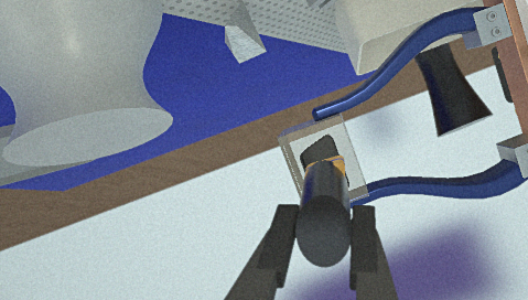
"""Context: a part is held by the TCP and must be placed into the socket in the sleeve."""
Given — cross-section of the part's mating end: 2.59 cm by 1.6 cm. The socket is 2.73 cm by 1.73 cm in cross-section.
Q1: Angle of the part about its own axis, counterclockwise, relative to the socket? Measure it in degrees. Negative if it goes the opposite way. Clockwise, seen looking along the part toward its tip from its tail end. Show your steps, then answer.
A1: Across its tip, its midline runs from (307, 184) to (343, 183)
Matched to the socket, that would run from (308, 189) to (342, 177)
So it's rolled about 19° clockwise
Answer: -19
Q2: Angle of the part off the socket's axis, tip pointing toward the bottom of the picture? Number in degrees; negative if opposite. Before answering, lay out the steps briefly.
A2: Tip at (325, 183)
30 mm back along its center line: (324, 217)
If it were straight, that would be at (323, 207)
The difference has a component of 10.3 px toward the bottom of the picture
At about 2.76 px/mm, that's 10.3 / 2.76 = 3.7 mm
Its tail end leans asin(3.7 / 30) = 7° that way, so its tip points toward the top of the picture
Answer: -7
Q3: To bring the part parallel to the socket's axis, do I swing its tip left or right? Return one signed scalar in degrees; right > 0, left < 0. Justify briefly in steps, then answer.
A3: Tip at (325, 183)
30 mm back along its center line: (324, 217)
If it were straight, that would be at (323, 207)
The difference has a component of 1.3 px right
At about 2.86 px/mm, that's 1.3 / 2.86 = 0.5 mm
Its tail end leans asin(0.5 / 30) = 1° that way, so its tip points left
Answer: 1
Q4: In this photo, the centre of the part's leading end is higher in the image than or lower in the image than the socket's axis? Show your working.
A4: Tip at (325, 183), socket at (323, 167)
Gap along the axis ≈ 25.3 mm
Pushed straight in, it lands at (327, 169)
Its miss has a component of 1.8 px toward the bottom of the picture
Scale that way ≈ 2.03 px/mm
Offset = 1.8 / 2.03 = 0.9 mm
Answer: lower
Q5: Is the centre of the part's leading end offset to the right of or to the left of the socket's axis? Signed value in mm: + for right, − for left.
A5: 1.8
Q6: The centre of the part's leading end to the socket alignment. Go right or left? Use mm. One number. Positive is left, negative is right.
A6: 1.8
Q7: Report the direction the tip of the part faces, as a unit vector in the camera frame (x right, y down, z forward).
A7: [-0.01, -0.26, 0.97]
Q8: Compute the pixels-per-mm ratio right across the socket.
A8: 2.1
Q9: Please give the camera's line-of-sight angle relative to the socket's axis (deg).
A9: 14 deg
